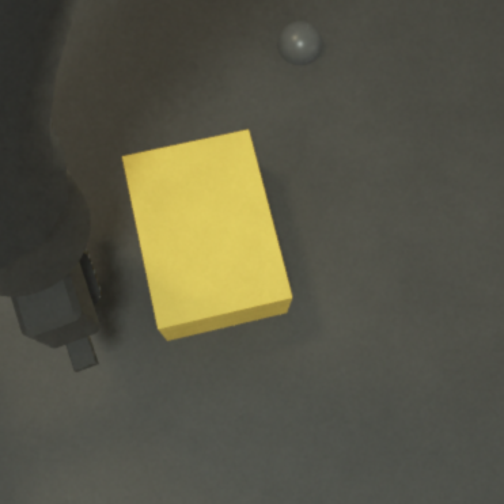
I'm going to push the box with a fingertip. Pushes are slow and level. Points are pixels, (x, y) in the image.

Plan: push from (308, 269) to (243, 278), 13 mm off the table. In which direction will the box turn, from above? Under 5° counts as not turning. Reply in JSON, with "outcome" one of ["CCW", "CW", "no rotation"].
{"outcome": "CW"}
